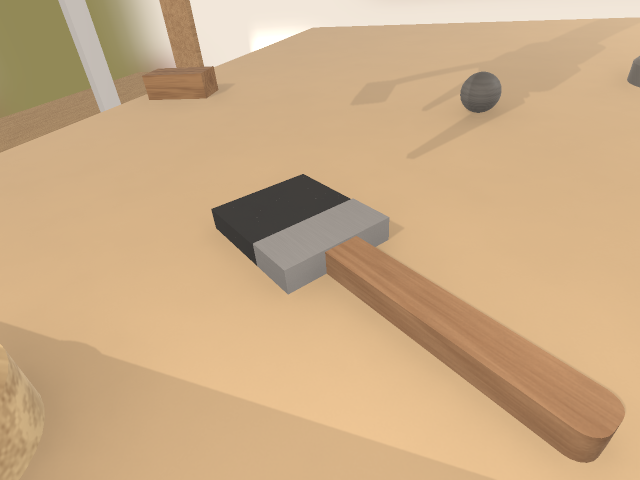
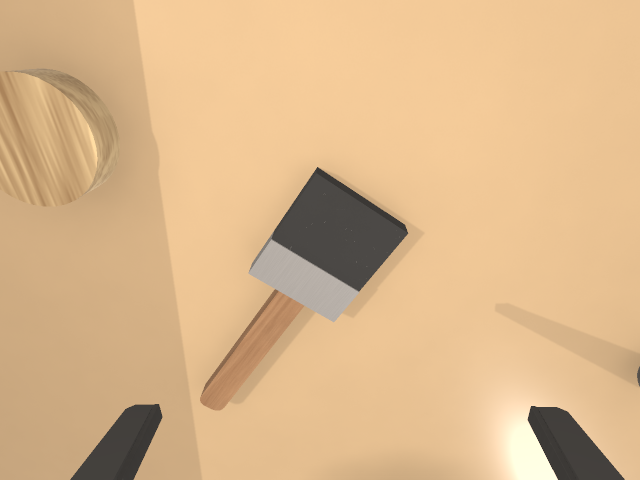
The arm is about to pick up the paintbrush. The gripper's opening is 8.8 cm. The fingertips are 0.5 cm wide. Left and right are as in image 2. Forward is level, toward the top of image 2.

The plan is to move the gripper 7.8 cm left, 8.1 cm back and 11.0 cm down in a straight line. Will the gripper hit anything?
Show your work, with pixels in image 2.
Path of the gripper's tip: (341, 411) to (198, 354)
Height above the table: 14.5 cm to 3.5 cm
Nothing is in the way.
Answer: No
